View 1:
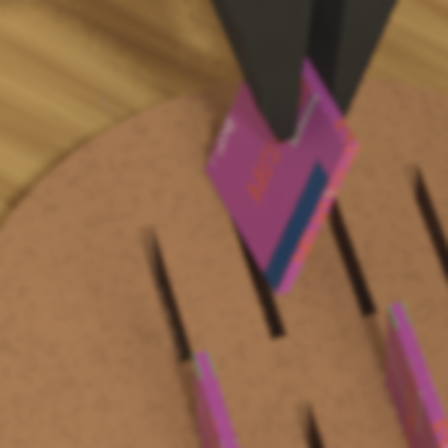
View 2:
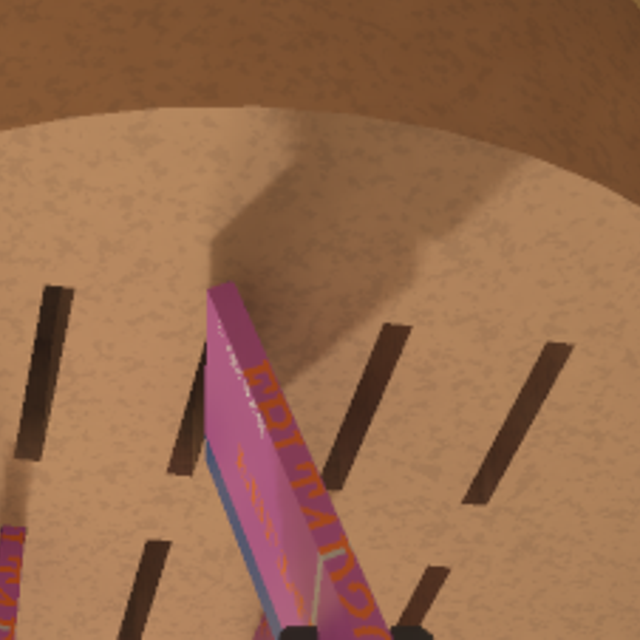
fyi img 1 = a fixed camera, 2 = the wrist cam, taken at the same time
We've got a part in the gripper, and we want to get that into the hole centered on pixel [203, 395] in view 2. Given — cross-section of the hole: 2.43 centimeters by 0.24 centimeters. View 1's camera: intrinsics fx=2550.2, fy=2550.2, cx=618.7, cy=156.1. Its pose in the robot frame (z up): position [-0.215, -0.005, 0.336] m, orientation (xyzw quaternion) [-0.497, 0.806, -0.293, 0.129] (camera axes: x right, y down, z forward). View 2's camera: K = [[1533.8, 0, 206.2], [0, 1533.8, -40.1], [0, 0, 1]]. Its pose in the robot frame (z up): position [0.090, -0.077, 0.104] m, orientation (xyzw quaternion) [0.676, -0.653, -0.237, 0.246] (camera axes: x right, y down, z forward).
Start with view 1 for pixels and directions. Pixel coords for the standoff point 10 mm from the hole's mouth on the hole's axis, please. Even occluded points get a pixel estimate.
(254, 230)

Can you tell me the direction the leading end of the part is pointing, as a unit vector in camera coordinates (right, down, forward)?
[-0.39, 0.66, 0.64]

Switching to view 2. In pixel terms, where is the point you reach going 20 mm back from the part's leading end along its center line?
(314, 608)

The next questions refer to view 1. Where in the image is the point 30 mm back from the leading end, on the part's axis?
(309, 90)

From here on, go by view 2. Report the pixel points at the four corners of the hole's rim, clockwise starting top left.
(216, 303), (246, 307), (192, 476), (165, 474)

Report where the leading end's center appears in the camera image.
(217, 373)

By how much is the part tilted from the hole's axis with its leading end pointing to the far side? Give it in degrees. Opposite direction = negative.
-2.3

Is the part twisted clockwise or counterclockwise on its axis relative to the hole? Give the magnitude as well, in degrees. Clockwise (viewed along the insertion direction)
Counterclockwise, 10.2 deg

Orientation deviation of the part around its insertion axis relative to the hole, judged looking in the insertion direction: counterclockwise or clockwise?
counterclockwise

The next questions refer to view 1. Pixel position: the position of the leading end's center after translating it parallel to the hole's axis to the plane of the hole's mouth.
(246, 238)

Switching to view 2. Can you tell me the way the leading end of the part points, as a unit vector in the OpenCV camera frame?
[-0.33, -0.63, 0.70]

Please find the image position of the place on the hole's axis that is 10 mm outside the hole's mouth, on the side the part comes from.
(203, 506)

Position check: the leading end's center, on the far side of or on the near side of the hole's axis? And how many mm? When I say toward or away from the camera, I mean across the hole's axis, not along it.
Near side, 6 mm

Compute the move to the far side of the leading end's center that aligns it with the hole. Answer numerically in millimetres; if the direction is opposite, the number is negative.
6

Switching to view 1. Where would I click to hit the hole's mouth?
(256, 270)

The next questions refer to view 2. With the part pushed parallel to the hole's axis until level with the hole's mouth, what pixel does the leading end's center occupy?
(217, 354)

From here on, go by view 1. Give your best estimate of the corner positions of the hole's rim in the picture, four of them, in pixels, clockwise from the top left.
(226, 206), (242, 202), (287, 336), (271, 340)

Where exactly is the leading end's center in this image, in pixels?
(245, 230)

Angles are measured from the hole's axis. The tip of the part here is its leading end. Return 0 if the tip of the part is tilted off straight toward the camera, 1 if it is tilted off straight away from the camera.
0

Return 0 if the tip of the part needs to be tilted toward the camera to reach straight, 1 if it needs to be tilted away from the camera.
1

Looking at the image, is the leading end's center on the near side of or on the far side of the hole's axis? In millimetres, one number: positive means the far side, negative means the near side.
6

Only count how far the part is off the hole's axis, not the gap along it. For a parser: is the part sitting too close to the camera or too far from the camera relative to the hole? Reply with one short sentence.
It is too far from the camera.
